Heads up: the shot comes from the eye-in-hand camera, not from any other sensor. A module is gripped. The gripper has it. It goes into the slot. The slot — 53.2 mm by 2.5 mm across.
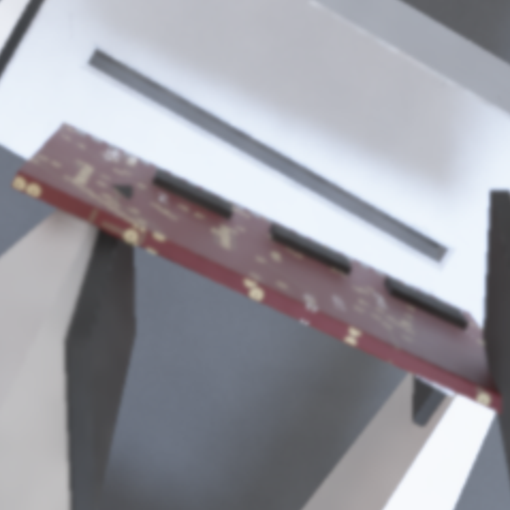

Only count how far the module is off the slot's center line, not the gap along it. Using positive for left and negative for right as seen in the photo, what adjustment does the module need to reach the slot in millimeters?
+0.6 mm
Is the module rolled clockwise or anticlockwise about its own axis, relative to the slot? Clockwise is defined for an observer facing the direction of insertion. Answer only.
anticlockwise
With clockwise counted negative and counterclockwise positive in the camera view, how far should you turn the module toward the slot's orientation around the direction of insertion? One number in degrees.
-4.6°
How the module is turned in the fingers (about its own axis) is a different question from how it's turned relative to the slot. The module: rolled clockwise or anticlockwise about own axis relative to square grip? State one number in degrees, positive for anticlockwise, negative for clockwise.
-25.1
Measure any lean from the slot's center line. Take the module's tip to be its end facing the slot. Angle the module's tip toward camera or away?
toward
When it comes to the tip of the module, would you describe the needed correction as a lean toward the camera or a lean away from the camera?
Toward
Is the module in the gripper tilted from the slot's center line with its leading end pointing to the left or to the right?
left
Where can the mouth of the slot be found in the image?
(270, 159)
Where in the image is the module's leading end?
(266, 223)
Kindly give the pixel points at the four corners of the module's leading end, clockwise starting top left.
(69, 123), (464, 309), (458, 321), (63, 136)
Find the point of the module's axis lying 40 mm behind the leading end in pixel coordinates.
(280, 293)
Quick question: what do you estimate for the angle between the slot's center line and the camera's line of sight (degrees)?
18.7°
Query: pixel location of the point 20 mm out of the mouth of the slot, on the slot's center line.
(262, 213)
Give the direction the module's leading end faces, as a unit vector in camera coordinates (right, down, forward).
[-0.08, -0.02, 1.00]
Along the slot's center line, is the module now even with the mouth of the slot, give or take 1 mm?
no
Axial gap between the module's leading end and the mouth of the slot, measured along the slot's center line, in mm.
22.3 mm
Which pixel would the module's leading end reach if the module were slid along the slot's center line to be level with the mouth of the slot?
(274, 162)
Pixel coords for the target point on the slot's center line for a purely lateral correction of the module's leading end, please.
(261, 220)
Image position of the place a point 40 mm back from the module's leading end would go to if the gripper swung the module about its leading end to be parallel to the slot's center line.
(244, 378)
